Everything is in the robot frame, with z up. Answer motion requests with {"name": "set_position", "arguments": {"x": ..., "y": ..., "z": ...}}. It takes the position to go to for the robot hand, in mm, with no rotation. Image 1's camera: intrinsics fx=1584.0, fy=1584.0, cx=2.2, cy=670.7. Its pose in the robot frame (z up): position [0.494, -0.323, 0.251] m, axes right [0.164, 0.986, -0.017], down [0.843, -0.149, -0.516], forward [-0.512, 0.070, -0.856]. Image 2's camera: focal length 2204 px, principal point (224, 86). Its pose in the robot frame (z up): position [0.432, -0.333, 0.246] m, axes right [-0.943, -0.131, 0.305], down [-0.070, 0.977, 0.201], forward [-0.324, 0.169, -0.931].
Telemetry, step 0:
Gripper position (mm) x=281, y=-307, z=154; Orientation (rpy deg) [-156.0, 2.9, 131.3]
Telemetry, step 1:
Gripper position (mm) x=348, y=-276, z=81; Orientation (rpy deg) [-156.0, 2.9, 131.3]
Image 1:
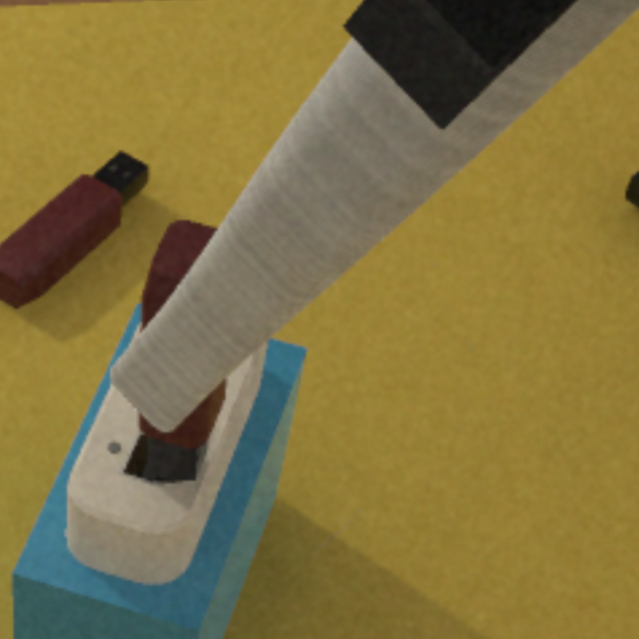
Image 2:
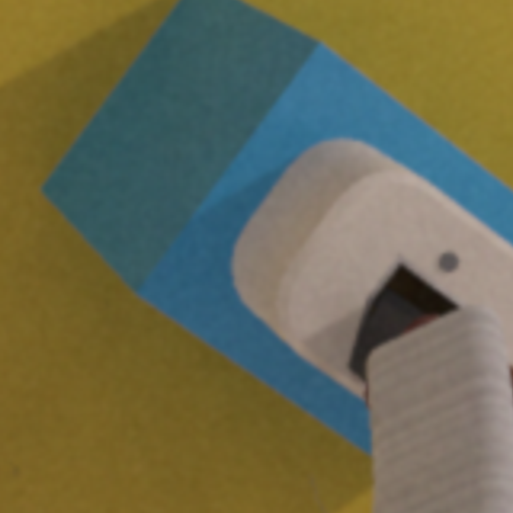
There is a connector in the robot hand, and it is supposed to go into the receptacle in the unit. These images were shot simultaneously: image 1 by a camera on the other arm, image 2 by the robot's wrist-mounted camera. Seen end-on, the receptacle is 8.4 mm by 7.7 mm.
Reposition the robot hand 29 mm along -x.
{"name": "set_position", "arguments": {"x": 319, "y": -276, "z": 81}}
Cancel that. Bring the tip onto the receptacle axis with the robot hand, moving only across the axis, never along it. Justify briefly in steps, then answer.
Now at x=348, y=-276, z=81
Move by x=-2, y=-3, z=0
x: 348 - 2 = 346
y: -276 - 3 = -279
z: 81 + 0 = 81
So: {"name": "set_position", "arguments": {"x": 346, "y": -279, "z": 81}}
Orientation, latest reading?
[-156.0, 2.9, 131.3]
